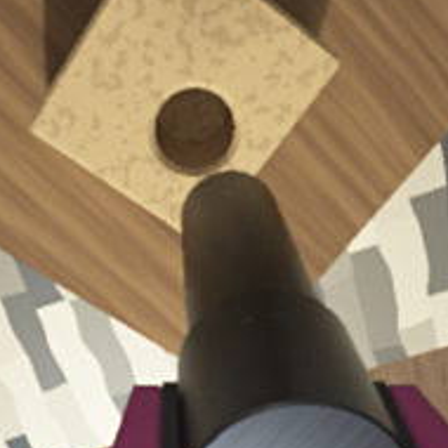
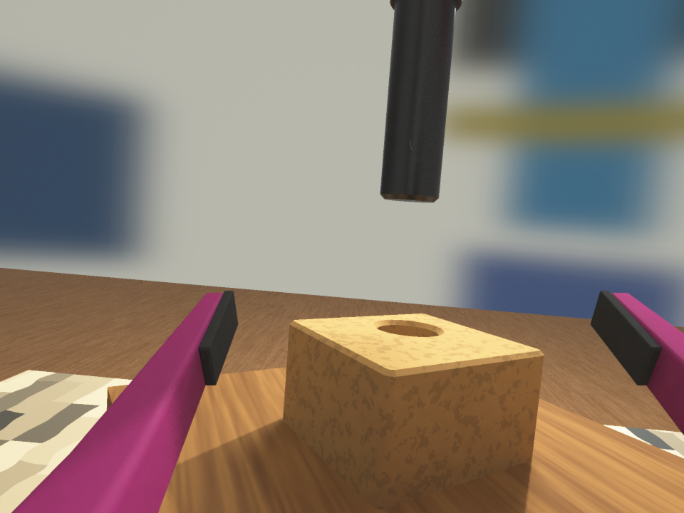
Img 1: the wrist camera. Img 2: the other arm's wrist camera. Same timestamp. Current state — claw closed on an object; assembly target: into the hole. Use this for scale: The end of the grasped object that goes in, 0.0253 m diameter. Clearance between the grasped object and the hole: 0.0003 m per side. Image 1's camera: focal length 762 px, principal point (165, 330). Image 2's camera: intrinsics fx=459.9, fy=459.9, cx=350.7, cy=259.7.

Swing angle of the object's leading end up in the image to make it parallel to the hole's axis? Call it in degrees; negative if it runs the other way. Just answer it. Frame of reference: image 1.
1

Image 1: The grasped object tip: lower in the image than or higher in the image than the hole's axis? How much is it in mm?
9.8 mm lower
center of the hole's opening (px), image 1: (194, 130)
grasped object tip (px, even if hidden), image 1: (228, 215)
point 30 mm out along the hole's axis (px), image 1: (198, 155)
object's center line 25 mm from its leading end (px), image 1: (236, 249)
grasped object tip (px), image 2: (408, 200)
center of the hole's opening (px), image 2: (408, 327)
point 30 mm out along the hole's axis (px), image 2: (414, 255)
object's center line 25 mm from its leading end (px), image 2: (413, 141)
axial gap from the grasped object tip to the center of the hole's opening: 52.7 mm
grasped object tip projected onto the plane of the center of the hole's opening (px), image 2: (398, 321)
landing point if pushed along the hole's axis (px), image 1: (216, 161)

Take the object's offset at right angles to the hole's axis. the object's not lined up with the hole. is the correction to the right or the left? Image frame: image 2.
to the right
